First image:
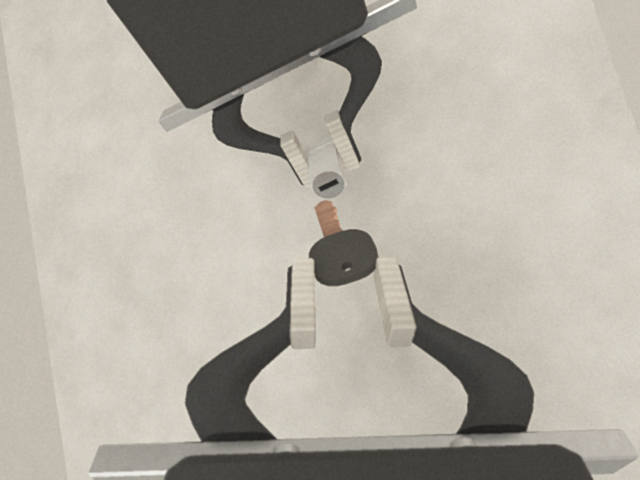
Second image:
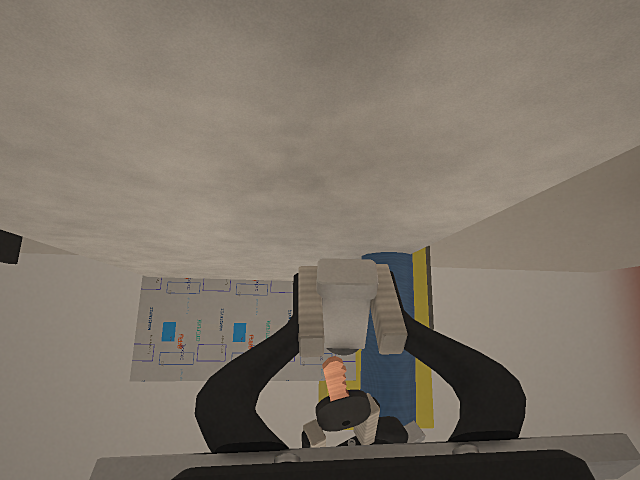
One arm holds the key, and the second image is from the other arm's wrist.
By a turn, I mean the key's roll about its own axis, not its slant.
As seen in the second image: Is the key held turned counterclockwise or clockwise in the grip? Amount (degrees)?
clockwise, 16 degrees
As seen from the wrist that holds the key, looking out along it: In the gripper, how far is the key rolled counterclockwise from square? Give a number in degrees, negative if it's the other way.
16
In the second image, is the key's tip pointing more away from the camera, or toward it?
toward
